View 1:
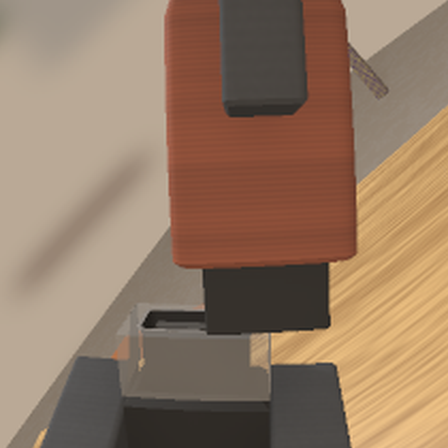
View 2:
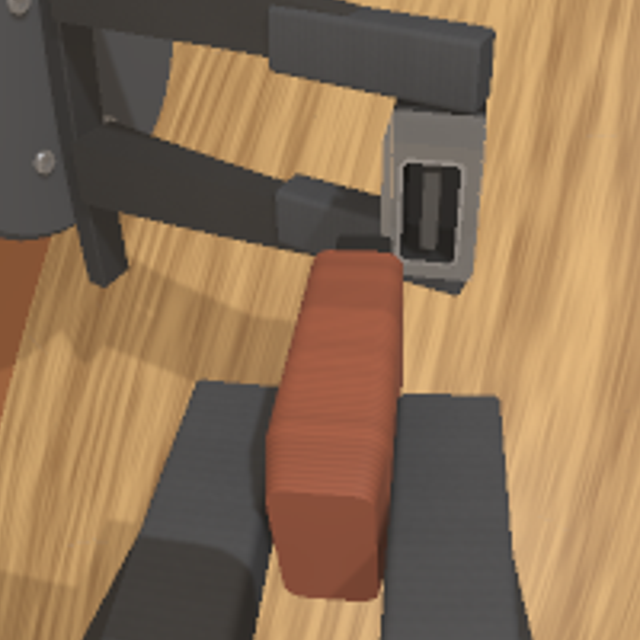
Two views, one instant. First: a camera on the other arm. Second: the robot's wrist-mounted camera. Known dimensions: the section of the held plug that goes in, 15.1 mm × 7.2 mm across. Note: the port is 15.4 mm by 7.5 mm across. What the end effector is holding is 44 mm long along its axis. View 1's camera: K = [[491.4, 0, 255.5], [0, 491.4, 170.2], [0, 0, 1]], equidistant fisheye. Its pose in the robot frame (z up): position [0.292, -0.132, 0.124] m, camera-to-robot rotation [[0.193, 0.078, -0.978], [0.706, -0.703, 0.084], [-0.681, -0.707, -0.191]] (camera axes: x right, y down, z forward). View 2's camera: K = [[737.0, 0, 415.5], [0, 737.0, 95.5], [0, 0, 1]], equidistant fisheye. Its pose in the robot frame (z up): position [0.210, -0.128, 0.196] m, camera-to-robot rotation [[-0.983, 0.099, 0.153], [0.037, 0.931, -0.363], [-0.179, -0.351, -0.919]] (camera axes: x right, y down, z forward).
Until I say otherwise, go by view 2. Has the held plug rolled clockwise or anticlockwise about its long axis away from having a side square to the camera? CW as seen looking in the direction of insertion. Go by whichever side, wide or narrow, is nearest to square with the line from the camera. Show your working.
Across its leading end, its midline runs from (339, 279) to (391, 281)
Square to the camera, that would run from (339, 276) to (391, 284)
So it's rolled about 8° anticlockwise
So: Anticlockwise
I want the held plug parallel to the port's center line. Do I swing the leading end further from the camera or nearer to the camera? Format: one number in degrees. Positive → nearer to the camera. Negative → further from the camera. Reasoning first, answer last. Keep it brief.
If it were straight, the held plug would be seen about 39° from end-on
It's seen about 36° from end-on
Its tail end leans 39 - 36 = 3° nearer to the camera, so its leading end points further from the camera
So: +3
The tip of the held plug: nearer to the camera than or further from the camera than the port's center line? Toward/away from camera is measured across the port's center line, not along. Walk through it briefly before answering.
View 2: leading end at (365, 280), port at (429, 215)
View 1: leading end at (267, 324), port at (197, 320)
Let g be the gap along the axis, d the offset away from view 2's camera, and s the offset to the right in view 2
s ≈ -6.5 mm
In view 2 it looks 10.4 mm out along the axis: 0.54 g + 0.84 d + 0.05 s = 10.4
In view 1 it looks -0.9 mm out along the axis: 0.93 g - 0.1 d + 0.36 s = -0.9
Solving: g = 2.7 mm, d = 11.0 mm
So: Further
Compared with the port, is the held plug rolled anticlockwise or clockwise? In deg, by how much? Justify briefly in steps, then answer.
Across its leading end, its midline runs from (339, 279) to (391, 281)
Matched to the port, that would run from (339, 278) to (391, 282)
So it's rolled about 2° anticlockwise
So: Anticlockwise, 2°
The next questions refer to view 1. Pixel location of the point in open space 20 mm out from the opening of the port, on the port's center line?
(193, 182)
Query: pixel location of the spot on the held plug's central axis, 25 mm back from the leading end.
(259, 125)
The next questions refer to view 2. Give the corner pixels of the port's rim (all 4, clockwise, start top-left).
(403, 162), (461, 167), (453, 264), (399, 259)
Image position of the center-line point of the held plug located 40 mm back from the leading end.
(330, 516)
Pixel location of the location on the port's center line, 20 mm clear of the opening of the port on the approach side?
(413, 311)
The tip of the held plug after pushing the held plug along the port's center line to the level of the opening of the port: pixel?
(368, 268)
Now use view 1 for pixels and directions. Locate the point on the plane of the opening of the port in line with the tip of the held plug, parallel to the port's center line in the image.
(267, 344)
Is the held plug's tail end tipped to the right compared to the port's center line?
No
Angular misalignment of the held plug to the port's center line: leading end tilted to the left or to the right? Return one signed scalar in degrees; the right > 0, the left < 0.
+2
